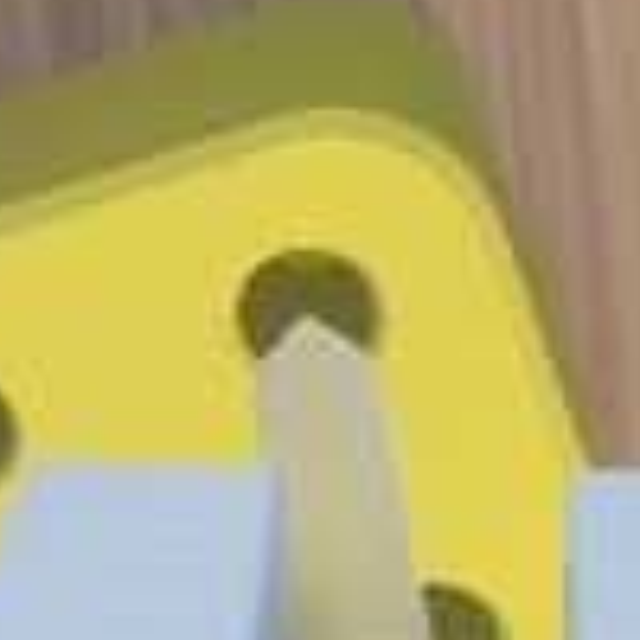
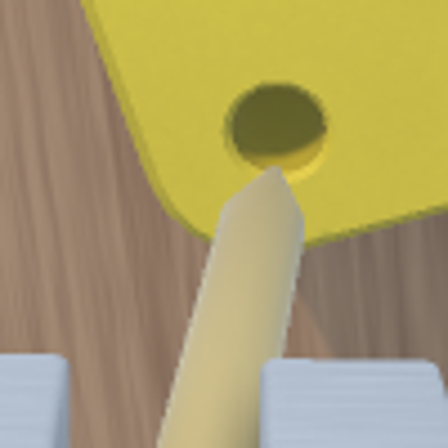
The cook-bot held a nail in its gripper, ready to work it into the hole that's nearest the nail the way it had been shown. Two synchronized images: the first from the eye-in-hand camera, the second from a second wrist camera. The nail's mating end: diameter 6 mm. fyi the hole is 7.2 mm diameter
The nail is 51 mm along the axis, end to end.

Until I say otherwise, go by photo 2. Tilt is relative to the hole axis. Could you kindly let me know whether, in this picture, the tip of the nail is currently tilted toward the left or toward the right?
The tip is tilted toward the right.

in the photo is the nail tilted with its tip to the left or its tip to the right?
right

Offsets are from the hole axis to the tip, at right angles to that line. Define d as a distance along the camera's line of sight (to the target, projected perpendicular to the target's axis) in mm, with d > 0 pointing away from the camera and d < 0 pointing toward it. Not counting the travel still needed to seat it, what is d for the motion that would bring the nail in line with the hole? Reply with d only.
-1.1

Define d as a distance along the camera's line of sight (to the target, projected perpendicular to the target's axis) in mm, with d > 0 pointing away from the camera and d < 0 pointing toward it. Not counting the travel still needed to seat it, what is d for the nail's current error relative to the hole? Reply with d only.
1.1
